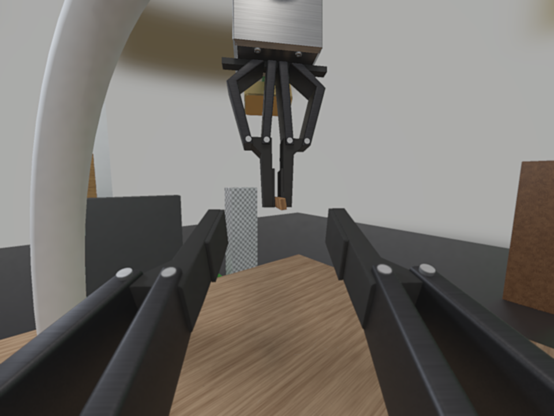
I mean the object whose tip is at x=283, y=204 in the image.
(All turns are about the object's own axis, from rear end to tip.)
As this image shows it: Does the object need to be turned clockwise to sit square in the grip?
Yes

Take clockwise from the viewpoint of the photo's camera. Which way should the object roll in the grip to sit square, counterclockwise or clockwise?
Clockwise
